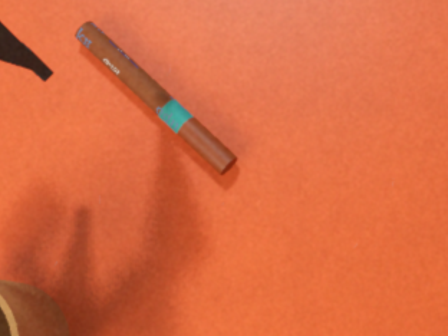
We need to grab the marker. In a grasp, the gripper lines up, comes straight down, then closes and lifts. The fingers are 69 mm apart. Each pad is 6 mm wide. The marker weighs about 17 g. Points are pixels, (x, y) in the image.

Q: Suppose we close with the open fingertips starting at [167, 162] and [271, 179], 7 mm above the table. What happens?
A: It slips out as the fingers close.
